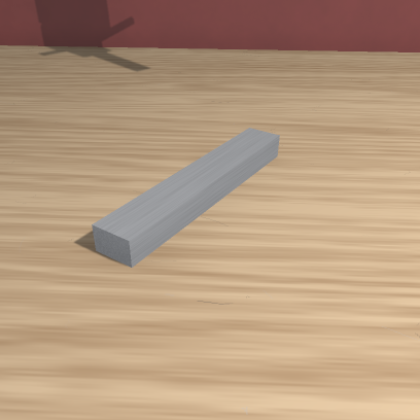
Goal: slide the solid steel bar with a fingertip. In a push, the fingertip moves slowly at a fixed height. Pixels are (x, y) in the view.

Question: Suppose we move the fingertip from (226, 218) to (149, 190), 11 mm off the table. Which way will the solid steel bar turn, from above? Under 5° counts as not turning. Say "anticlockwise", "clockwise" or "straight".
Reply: clockwise
